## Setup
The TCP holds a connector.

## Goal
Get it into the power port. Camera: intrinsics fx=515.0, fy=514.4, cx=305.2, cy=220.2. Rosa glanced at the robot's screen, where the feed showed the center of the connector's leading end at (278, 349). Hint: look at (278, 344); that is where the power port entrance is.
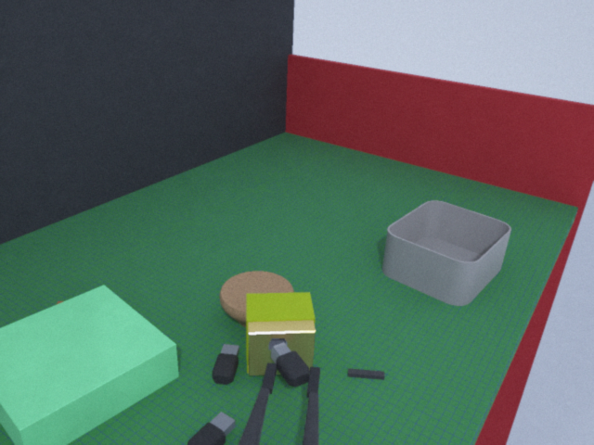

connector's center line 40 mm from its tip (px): (297, 374)
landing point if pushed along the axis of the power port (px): (278, 344)
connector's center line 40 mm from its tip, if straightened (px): (281, 377)
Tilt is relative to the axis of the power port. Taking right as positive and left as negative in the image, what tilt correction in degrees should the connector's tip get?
24°
